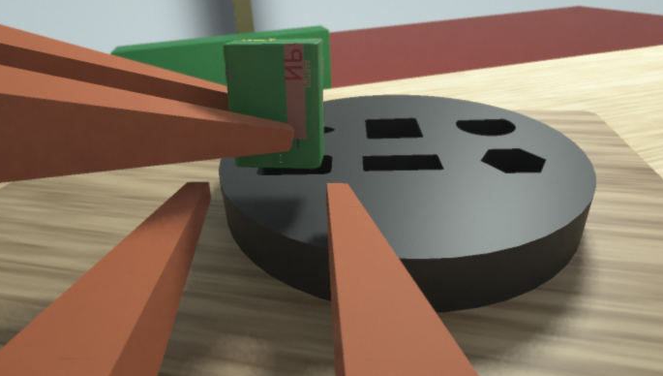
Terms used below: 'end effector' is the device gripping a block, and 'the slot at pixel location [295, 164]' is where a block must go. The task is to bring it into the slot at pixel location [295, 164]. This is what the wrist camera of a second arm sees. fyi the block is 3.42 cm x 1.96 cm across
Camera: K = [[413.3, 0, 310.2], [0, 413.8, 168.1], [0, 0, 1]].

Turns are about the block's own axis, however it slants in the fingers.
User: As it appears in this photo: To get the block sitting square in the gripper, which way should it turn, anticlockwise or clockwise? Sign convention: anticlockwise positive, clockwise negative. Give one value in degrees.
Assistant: +23

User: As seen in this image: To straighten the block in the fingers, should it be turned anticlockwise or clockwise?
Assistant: Anticlockwise

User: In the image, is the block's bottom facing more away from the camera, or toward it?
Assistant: Away

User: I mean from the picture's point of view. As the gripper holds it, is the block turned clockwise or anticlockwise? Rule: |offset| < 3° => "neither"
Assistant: Clockwise

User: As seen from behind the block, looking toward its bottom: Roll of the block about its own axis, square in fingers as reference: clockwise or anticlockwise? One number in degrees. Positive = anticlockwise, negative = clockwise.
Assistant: -23
